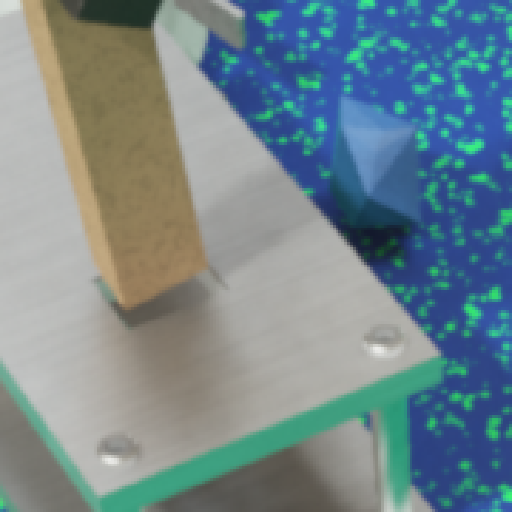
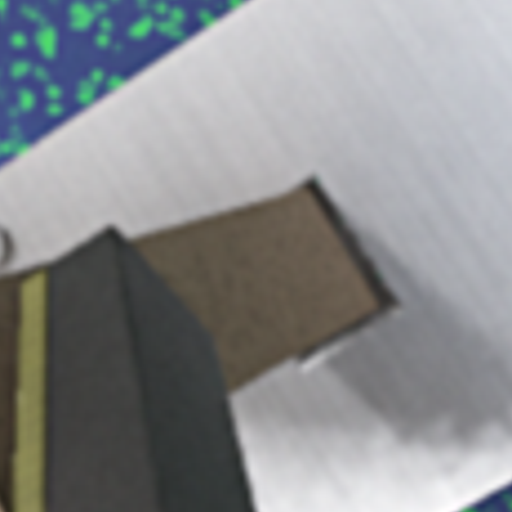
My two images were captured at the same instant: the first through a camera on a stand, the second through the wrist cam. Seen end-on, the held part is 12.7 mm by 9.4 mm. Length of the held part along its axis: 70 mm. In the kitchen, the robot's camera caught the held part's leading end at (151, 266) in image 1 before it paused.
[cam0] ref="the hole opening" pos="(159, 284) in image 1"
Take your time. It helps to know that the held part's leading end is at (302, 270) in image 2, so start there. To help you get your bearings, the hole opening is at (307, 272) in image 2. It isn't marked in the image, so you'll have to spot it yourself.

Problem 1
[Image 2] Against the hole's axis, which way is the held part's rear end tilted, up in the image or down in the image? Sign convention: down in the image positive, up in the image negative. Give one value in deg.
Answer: -2
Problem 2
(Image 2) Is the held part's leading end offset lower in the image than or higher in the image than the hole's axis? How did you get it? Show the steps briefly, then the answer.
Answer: Tip at (302, 270), hole at (307, 272)
Gap along the axis ≈ 3.2 mm
Pushed straight in, it lands at (306, 264)
Its miss has a component of 8.2 px up in the image
Scale that way ≈ 10.36 px/mm
Offset = 8.2 / 10.36 = 0.8 mm
Final answer: Higher
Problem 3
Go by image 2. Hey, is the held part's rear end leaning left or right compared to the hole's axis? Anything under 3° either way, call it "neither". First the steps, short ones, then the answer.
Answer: Tip at (302, 270)
20 mm back along its center line: (226, 303)
If it were straight, that would be at (269, 317)
The difference has a component of 43.2 px left
At about 12.05 px/mm, that's 43.2 / 12.05 = 3.6 mm
Its rear end leans asin(3.6 / 20) = 10° that way, so its tip points right
Final answer: Left
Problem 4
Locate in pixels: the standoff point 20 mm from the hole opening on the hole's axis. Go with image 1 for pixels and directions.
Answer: (143, 165)
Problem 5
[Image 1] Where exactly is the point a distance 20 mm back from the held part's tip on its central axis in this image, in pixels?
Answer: (125, 165)
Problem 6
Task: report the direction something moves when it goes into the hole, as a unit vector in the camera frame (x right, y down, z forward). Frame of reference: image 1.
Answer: [0.05, 0.60, 0.80]
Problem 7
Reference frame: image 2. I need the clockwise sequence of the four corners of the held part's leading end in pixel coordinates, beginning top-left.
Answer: (228, 236), (306, 186), (379, 306), (297, 354)
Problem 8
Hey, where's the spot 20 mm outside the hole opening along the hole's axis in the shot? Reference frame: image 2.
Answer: (276, 318)
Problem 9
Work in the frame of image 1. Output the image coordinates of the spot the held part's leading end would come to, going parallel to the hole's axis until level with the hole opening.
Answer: (153, 284)
